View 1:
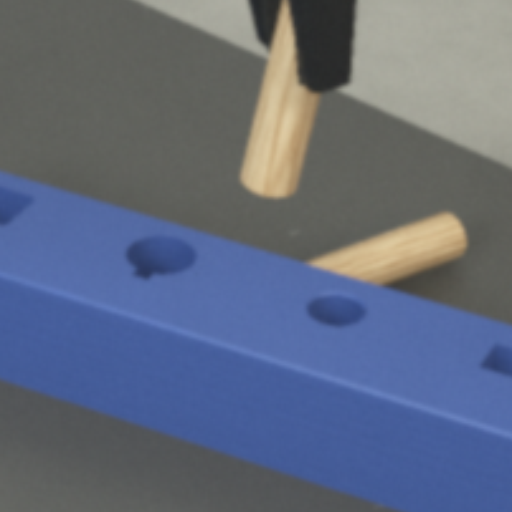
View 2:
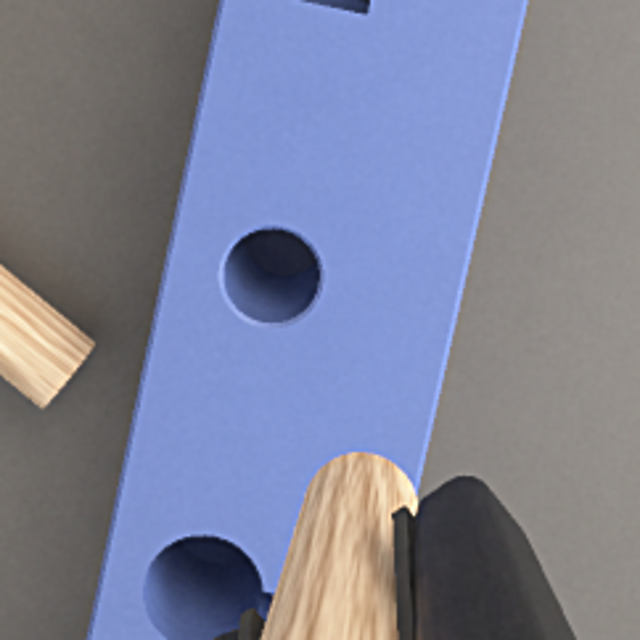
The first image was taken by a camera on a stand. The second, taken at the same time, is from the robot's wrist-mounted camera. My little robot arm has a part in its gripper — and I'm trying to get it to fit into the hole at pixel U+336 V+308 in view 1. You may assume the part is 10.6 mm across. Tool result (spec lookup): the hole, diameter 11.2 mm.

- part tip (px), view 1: (268, 181)
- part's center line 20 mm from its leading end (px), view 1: (291, 90)
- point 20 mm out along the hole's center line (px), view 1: (343, 222)
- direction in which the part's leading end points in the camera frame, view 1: [-0.23, 0.80, 0.55]
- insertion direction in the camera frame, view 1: [-0.07, 0.83, 0.56]
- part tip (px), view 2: (360, 511)
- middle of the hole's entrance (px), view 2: (271, 276)
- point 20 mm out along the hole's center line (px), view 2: (254, 330)
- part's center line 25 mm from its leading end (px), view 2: (346, 608)
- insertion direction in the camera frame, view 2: [0.02, -0.07, 1.00]
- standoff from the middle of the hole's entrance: 33 mm
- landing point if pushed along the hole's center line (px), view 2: (365, 385)
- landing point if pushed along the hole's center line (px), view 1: (260, 327)
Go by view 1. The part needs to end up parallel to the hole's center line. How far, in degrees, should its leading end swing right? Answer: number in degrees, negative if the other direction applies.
9.1
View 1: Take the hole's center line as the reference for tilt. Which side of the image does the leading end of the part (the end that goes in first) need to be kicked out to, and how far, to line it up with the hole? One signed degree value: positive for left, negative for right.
-9.1°
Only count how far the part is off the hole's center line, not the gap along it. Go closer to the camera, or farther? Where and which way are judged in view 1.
Farther.
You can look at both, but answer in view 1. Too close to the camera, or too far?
Too close.
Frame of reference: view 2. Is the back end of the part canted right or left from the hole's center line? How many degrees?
left, 2.8 degrees
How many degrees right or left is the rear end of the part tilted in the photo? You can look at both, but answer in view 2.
2.8° left.
